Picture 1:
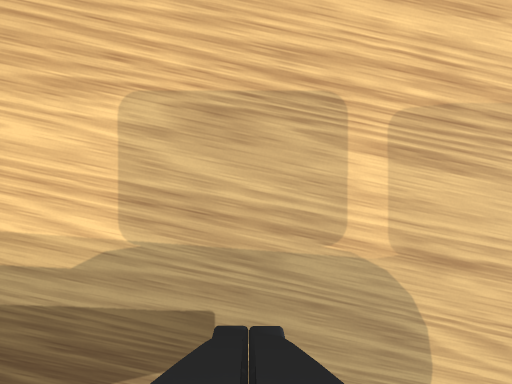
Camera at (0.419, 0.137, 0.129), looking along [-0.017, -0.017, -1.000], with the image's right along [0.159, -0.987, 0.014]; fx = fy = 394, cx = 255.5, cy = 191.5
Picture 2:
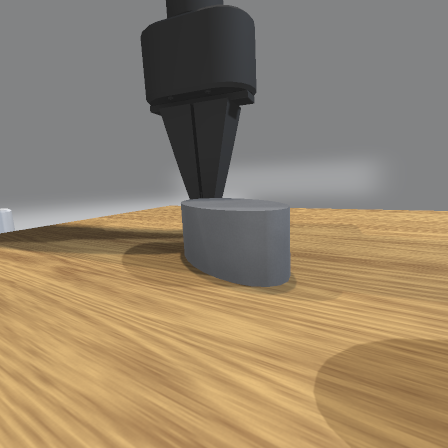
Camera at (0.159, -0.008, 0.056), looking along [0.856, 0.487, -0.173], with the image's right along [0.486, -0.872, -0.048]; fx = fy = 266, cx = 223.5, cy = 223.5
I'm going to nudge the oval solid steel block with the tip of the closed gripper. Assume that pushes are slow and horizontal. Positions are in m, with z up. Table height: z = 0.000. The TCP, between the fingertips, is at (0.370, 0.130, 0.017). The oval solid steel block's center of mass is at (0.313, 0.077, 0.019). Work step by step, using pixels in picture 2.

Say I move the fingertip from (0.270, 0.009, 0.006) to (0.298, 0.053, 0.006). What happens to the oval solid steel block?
Center of mass: (227, 231)
Path: (322, 292) to (252, 260)
The line of the push goes through the center of mass.
That leaves almost no lever to turn it.
Answer: It slides along with almost no turn.
